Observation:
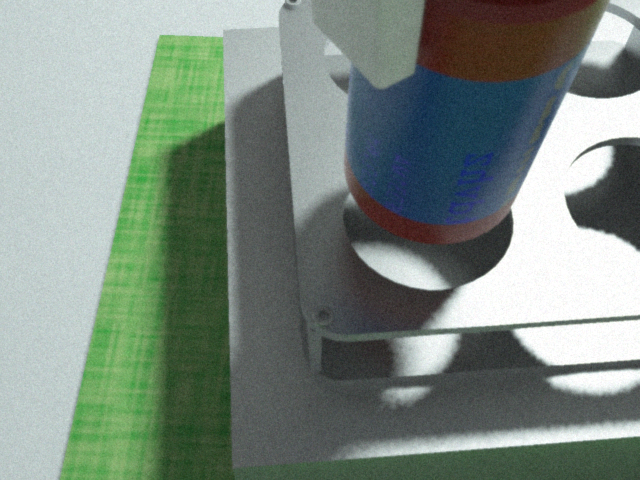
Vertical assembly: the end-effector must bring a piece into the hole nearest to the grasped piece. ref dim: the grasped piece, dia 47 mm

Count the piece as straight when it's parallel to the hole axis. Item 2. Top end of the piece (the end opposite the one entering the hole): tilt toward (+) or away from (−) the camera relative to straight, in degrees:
5.8°
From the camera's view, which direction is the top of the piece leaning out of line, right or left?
Right
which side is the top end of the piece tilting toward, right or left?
right
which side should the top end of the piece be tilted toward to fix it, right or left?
left
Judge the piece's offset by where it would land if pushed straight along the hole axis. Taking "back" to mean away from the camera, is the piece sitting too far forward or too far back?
too far back
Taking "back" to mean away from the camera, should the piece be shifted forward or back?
forward
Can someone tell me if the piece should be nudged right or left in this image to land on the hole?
It should be nudged right.
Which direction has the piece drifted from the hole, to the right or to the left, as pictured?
It has drifted to the left.
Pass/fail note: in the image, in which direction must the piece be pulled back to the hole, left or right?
Right
